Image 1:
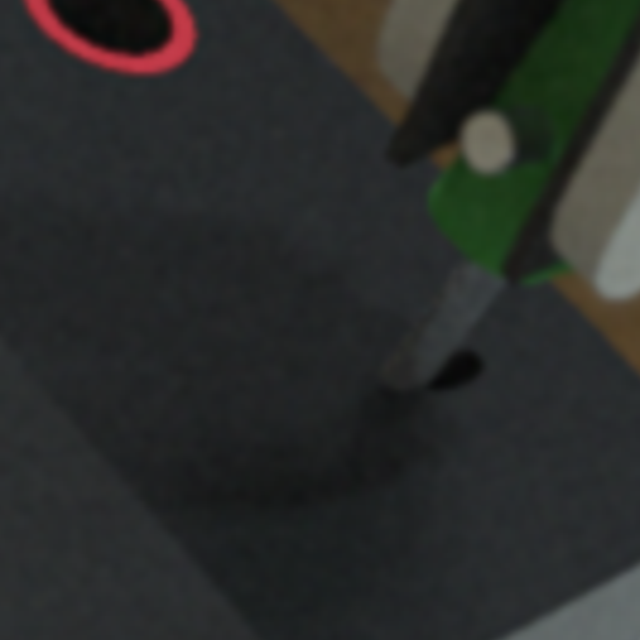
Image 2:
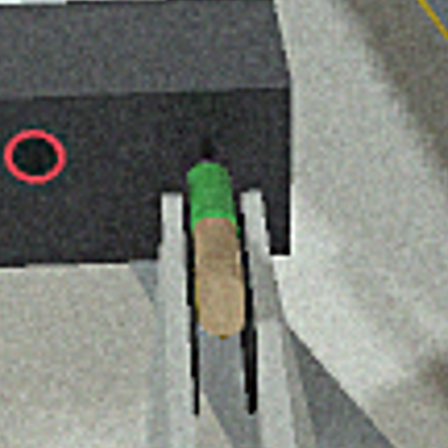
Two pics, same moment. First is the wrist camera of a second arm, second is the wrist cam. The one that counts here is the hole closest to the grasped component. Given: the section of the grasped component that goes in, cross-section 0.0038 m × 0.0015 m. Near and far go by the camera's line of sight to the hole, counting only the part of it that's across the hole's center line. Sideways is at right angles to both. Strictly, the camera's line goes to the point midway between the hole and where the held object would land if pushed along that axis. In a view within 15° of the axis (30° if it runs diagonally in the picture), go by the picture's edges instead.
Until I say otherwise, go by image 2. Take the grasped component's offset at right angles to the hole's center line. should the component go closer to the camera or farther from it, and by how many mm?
closer to the camera, 3 mm

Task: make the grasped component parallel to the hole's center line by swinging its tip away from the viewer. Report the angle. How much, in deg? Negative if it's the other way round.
-9

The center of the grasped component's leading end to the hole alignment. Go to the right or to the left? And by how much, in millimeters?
0 mm
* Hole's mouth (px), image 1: [450, 369]
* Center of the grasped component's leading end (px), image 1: [406, 375]
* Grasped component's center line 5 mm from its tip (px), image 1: [467, 293]
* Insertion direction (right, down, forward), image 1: [-0.31, 0.62, 0.72]
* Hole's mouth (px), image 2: [207, 149]
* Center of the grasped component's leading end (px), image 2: [205, 170]
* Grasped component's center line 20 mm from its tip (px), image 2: [213, 231]
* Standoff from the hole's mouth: 1 mm
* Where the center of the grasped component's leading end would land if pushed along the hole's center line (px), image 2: [205, 167]
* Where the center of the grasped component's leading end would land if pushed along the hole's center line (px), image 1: [400, 384]

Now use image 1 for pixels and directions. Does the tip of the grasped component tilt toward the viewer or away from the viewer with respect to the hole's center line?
Toward
